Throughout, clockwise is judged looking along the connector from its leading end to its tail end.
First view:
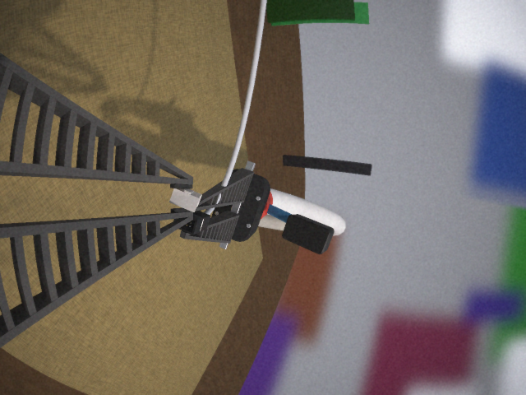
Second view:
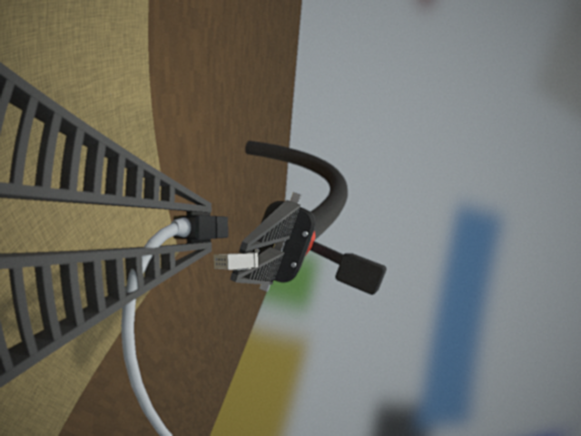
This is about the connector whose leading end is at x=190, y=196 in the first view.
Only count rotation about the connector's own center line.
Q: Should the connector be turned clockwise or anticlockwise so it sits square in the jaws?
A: Clockwise
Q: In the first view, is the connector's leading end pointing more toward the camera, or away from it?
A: Away
